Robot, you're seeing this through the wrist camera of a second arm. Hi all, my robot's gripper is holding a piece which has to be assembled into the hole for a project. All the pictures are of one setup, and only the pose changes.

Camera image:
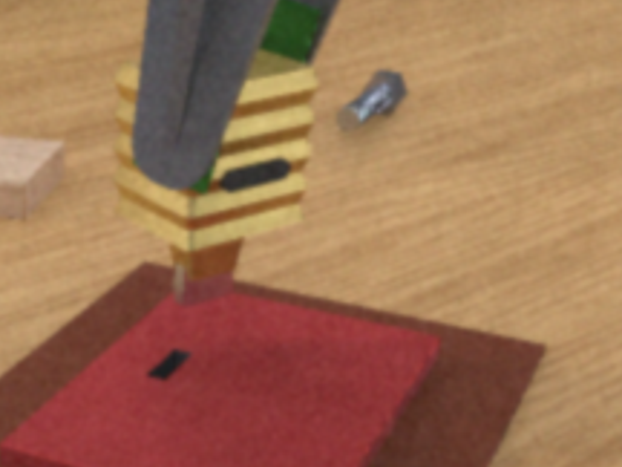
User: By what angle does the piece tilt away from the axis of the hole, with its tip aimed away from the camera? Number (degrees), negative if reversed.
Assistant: 0

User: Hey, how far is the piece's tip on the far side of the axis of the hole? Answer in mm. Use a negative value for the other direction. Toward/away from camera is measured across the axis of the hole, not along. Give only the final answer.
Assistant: +14.3

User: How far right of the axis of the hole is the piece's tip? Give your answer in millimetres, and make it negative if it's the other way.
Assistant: +7.3

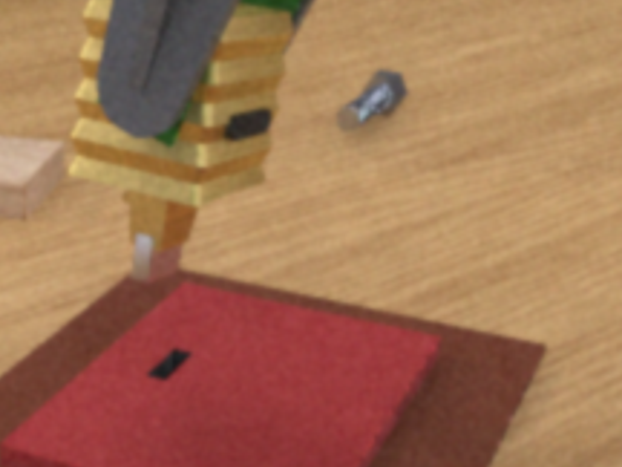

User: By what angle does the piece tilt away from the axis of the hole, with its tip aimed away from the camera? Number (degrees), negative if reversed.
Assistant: -6

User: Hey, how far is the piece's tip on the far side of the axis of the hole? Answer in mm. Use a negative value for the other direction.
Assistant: -11.9

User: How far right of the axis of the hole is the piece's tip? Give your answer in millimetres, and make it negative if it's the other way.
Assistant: -4.4

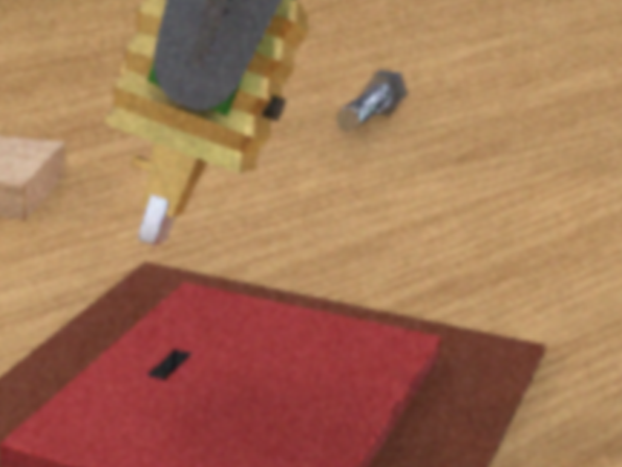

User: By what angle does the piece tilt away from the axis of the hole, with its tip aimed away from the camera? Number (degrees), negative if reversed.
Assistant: -13

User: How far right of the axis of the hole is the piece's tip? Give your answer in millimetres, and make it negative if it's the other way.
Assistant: -5.5

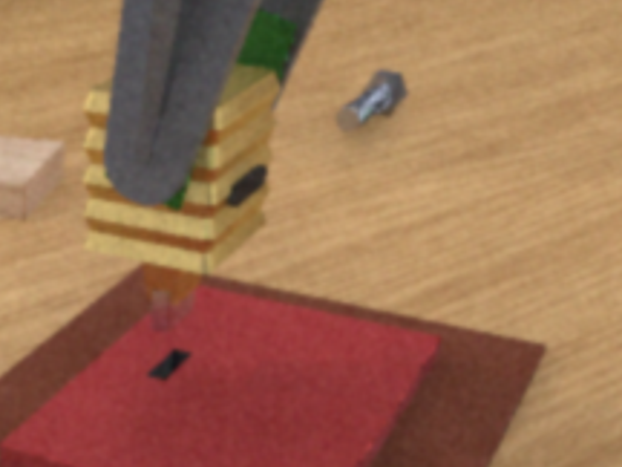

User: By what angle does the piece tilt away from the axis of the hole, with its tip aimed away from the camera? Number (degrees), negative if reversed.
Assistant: 0

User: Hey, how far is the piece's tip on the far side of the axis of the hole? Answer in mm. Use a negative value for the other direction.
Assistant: 0.0

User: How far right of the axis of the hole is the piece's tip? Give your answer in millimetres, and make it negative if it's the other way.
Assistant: 0.0
